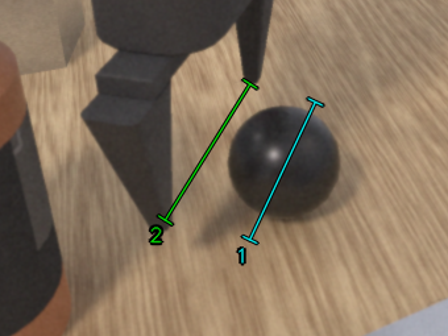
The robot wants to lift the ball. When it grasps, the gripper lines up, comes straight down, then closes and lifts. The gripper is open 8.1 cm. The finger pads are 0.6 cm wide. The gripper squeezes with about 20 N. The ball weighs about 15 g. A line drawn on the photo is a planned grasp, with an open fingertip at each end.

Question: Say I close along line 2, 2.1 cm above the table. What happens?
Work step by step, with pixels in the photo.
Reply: Open fingertips: (165, 220) and (250, 83)
Way in: clear.
Between the pads: nothing. They close 0.4 cm to the side of it.
Answer: The fingers miss it, and close on air.
